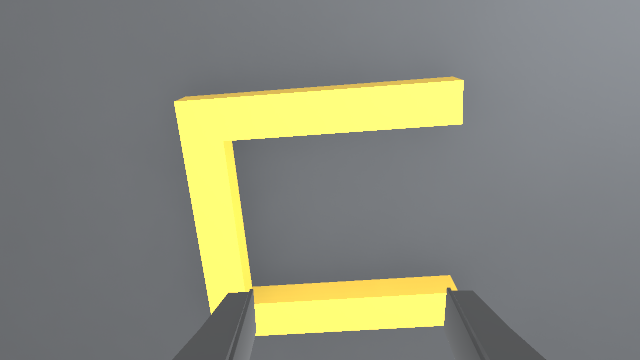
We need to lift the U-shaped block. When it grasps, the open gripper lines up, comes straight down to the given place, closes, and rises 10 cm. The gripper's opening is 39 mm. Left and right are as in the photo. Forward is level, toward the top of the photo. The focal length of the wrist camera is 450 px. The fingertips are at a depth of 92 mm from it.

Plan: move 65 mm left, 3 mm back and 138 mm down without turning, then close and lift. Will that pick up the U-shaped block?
Yes
